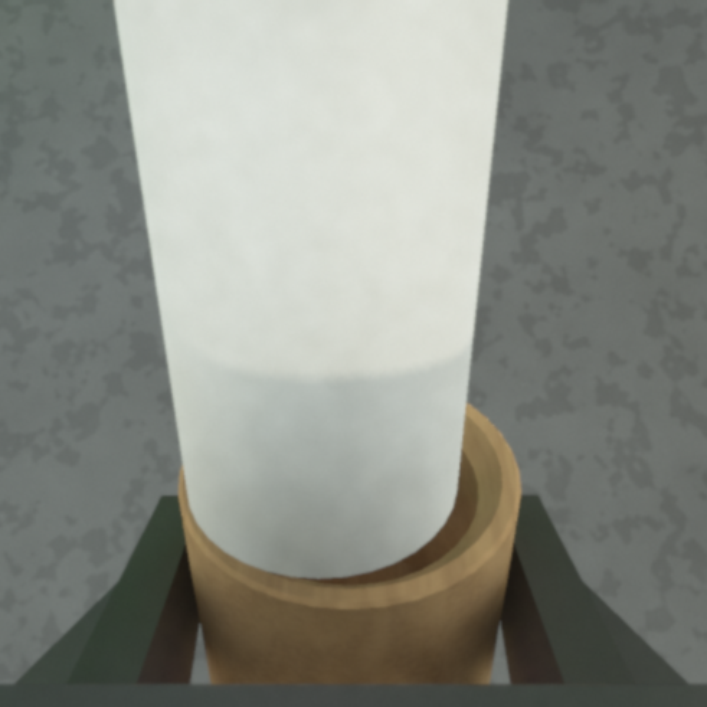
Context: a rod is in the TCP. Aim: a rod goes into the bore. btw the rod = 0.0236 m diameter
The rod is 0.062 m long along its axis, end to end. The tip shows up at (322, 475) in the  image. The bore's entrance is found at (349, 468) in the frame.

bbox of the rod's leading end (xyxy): [187, 395, 456, 577]
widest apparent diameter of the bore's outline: 262 px
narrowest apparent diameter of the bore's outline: 180 px
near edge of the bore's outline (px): (352, 569)
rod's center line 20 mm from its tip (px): (317, 275)
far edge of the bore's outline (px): (346, 388)
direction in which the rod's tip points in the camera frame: [0.01, 0.80, 0.60]
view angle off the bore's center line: 47.0 deg
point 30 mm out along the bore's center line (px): (347, 168)
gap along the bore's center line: 3.3 mm
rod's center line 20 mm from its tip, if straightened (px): (316, 278)
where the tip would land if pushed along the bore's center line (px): (323, 501)
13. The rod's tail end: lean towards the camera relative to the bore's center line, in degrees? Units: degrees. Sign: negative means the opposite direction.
-1.2
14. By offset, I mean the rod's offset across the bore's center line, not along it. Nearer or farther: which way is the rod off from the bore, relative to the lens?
Nearer
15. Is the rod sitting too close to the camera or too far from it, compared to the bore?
Too close
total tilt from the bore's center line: 1.2 deg
